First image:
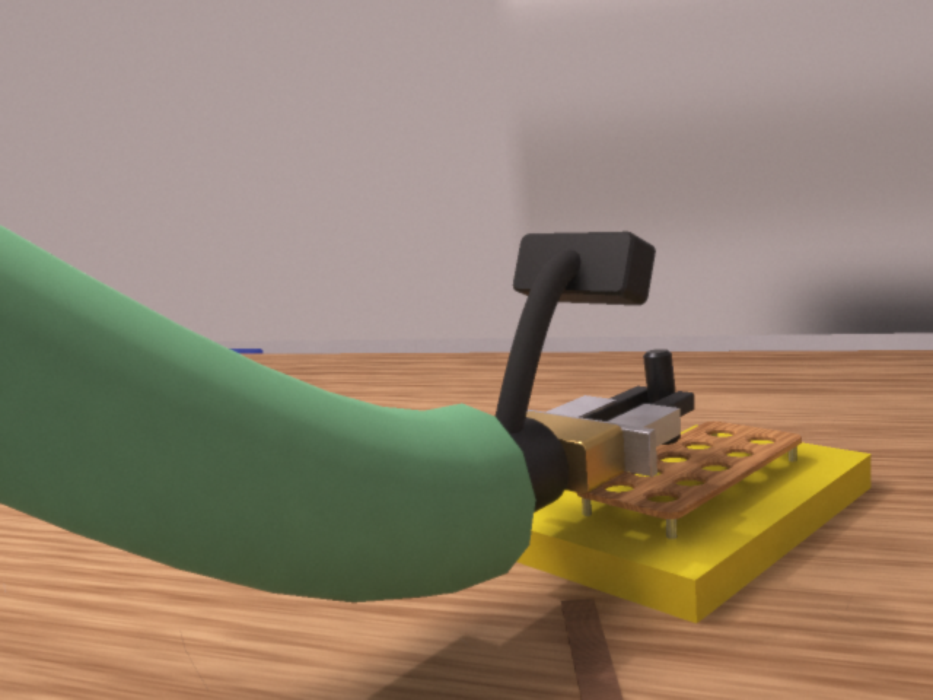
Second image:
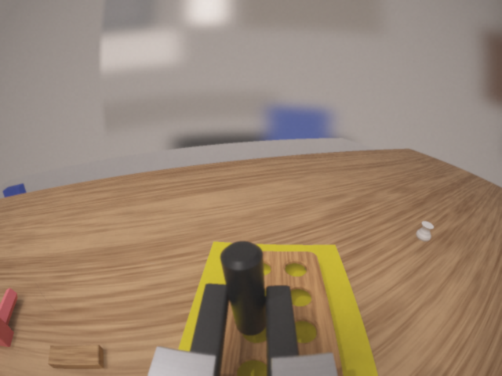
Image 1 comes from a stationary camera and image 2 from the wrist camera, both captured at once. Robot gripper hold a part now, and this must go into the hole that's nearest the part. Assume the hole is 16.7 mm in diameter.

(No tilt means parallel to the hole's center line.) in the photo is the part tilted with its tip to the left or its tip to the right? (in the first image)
right

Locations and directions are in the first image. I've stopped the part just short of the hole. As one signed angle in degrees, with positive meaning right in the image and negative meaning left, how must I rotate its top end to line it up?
4°

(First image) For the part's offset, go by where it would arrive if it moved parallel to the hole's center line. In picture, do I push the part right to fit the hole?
Yes

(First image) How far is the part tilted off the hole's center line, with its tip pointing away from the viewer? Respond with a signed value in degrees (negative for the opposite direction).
-2

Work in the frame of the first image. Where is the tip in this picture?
[667, 441]

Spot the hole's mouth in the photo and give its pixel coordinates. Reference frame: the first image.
[673, 456]

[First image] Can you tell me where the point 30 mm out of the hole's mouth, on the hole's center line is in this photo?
[671, 406]

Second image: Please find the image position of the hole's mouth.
[256, 329]

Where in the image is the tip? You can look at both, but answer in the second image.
[251, 324]

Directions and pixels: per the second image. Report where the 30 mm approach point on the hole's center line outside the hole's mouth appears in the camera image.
[258, 299]

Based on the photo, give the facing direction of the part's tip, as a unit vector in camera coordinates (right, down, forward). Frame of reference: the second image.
[0.07, 0.91, 0.40]

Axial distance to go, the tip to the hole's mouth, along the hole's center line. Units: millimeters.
9.1 mm

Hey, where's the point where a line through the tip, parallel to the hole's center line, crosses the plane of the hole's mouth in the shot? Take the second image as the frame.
[251, 332]

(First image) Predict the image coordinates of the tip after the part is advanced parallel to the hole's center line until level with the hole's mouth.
[667, 456]

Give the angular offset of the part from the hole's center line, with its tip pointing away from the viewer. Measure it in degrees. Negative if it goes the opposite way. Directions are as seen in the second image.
0

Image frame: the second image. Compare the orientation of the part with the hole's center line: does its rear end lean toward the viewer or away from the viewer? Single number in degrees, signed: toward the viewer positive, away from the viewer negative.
0
